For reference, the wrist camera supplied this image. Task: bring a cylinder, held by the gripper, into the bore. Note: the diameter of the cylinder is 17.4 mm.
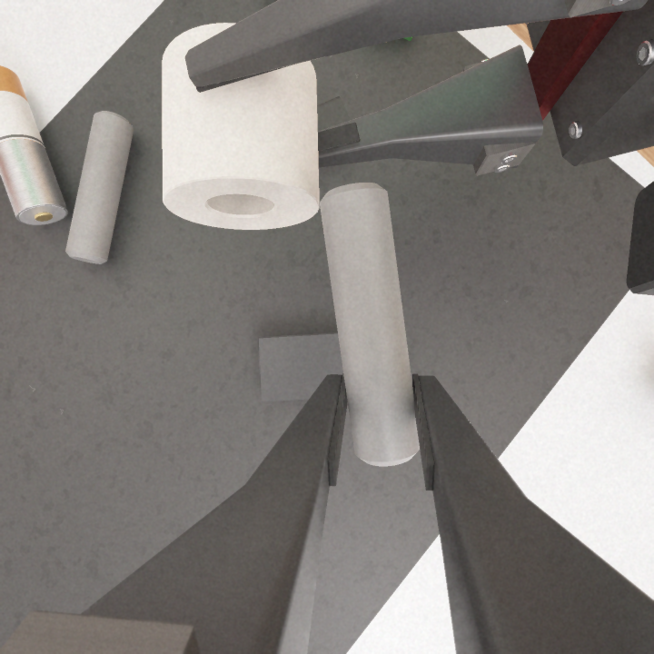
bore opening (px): [241, 207]
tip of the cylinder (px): [352, 190]
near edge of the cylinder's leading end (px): [356, 183]
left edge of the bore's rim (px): [208, 207]
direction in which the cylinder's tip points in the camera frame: [-0.14, -0.99, -0.07]
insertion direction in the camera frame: [-0.02, -1.00, 0.05]
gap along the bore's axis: 1.3 mm
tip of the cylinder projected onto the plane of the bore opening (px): [352, 185]

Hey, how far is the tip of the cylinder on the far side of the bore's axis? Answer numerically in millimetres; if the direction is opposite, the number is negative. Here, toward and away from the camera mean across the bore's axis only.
-16.2

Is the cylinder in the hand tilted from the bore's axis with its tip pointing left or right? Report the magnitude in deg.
left, 7°

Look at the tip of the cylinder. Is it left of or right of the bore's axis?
right

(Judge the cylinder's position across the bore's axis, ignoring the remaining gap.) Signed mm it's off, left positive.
-30.0 mm

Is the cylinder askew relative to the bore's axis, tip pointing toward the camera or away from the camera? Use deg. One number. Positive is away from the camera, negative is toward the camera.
-7
